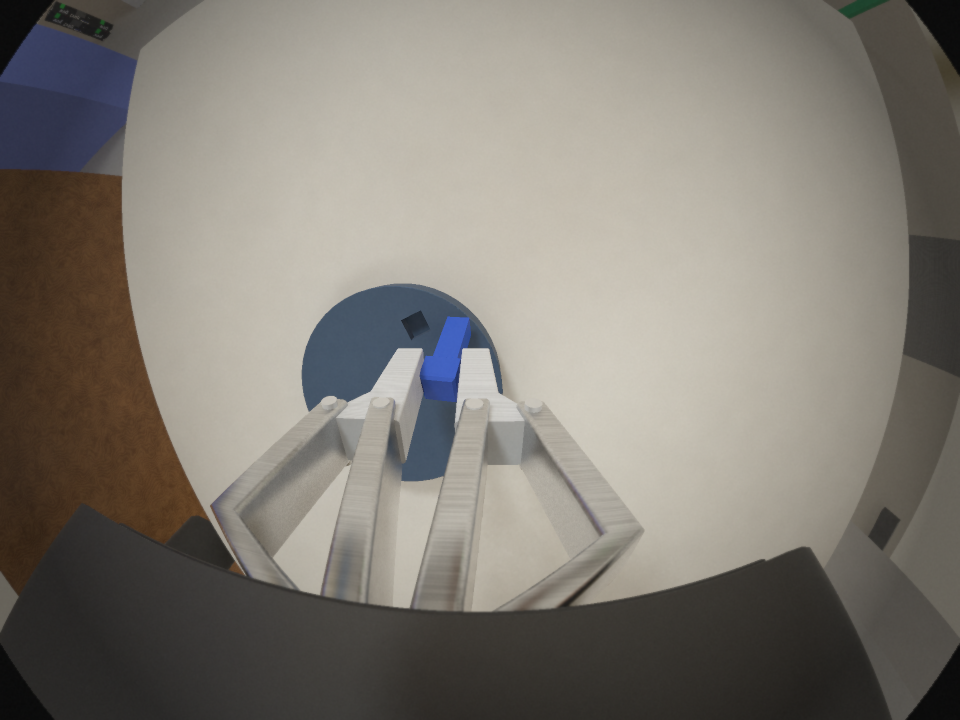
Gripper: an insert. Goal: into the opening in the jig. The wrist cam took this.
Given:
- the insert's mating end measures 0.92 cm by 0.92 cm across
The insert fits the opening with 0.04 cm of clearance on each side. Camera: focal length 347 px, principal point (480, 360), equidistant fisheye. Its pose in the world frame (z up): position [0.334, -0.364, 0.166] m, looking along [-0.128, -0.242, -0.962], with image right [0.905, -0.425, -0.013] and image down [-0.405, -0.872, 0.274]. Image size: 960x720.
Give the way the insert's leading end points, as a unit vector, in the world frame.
[0.35, 0.38, -0.86]

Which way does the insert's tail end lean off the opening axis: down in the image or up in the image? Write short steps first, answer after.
Leading end at (459, 325)
30 mm back along its center line: (442, 379)
If it were straight, that would be at (453, 341)
The difference has a component of 40.8 px down in the image
At about 2.77 px/mm, that's 40.8 / 2.77 = 14.7 mm
Its tail end leans asin(14.7 / 30) = 29° that way, so its leading end points up in the image
Answer: down

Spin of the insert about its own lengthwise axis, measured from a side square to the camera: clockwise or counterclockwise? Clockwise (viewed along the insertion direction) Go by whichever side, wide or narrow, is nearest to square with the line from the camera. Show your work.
Across its leading end, its midline runs from (448, 325) to (470, 326)
Square to the camera, that would run from (449, 322) to (469, 329)
So it's rolled about 19° counterclockwise
Answer: counterclockwise

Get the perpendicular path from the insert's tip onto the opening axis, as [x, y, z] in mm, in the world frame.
[-17.5, 7.9, 0.0]

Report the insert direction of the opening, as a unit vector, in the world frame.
[0.00, 0.00, -1.00]

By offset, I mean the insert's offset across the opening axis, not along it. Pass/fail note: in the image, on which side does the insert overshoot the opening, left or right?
Right

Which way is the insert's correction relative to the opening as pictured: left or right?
Left

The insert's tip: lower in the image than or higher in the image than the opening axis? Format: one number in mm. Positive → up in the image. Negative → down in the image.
+0.3

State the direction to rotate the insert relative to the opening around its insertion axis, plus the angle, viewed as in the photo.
counterclockwise, 24°

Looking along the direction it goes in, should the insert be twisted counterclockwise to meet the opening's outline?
Yes.

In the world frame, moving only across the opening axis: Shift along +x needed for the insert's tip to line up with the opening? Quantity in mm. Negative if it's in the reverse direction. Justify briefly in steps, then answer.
Move right ≈ -19.2 mm, along [0.91, -0.42, 0.00]
Move down in the image ≈ 0.3 mm, along [-0.42, -0.91, 0.00]
x: -19.2 × 0.91 + 0.3 × -0.42 = -17.6 mm
Answer: -17.6

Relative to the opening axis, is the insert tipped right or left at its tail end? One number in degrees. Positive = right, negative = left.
-9
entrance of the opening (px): (415, 325)
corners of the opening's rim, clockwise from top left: (400, 320), (420, 310), (431, 330), (411, 340)
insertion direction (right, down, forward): [0.01, -0.27, 0.96]
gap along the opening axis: 3.1 mm
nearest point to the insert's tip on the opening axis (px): (414, 326)
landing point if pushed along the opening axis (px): (460, 324)
